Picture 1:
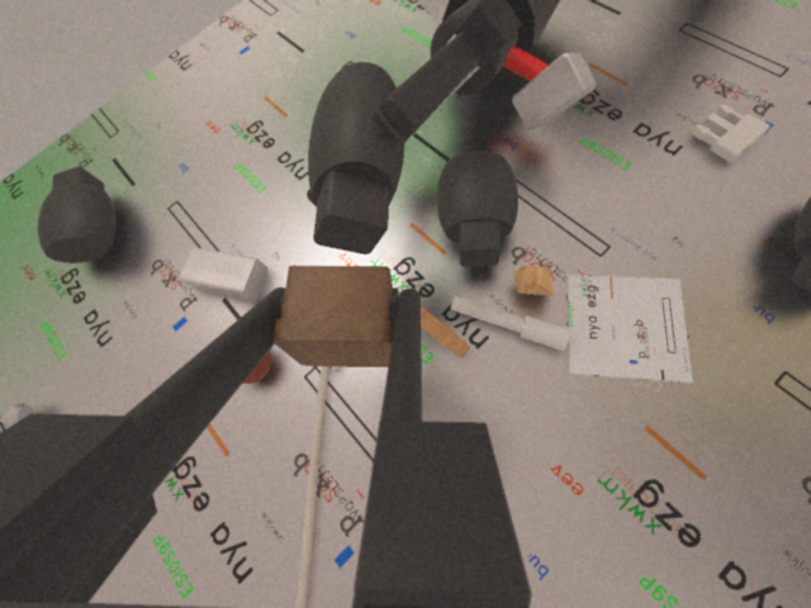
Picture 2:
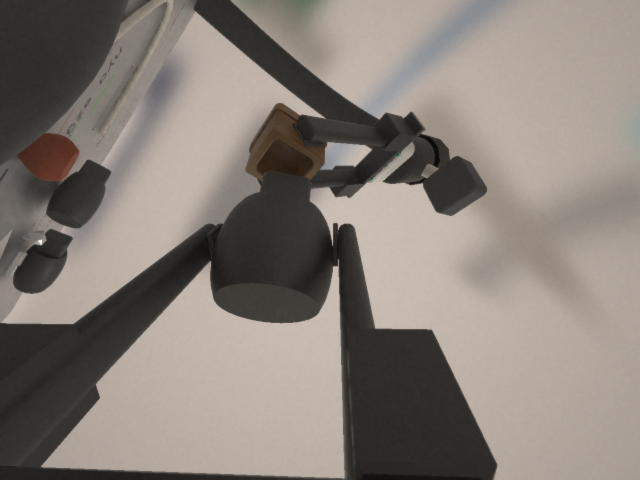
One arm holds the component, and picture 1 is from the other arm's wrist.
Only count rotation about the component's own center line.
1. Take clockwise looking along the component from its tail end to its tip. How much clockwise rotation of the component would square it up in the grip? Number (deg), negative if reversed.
-14
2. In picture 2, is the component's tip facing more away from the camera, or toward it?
away
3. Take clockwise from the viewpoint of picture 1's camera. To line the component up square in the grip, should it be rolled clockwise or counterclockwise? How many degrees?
clockwise, 14°
